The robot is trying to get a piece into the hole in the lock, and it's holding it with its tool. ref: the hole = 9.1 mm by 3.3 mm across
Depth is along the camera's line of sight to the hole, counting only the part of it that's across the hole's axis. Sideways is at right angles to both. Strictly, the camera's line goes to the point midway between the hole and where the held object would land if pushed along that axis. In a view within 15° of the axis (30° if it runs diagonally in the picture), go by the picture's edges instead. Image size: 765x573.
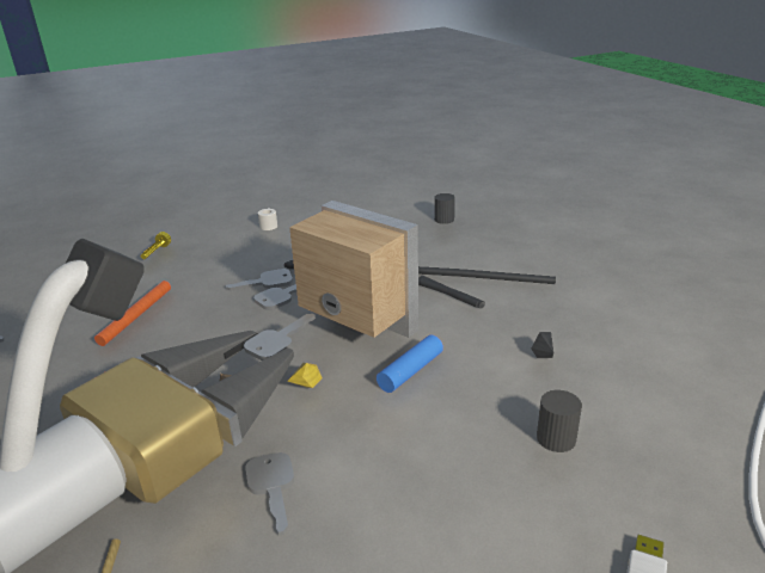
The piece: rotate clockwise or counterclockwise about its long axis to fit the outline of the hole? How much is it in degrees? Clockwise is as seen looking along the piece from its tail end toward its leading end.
Unclear from this view: probably between 11° clockwise and 28° counterclockwise. I'd look again from closer, or from another side.
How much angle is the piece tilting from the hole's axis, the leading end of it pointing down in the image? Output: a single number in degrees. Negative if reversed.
0
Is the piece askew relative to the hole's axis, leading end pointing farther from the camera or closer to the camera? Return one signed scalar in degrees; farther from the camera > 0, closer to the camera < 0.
0
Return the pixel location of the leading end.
(313, 315)
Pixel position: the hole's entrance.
(331, 304)
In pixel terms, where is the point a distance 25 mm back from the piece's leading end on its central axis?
(288, 332)
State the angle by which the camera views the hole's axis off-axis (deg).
52
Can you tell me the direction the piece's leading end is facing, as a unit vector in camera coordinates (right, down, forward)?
[0.62, -0.42, 0.66]
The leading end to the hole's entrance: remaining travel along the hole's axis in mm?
17.9 mm
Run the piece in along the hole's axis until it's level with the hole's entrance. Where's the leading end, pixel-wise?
(331, 304)
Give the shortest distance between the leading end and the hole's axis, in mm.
0.2
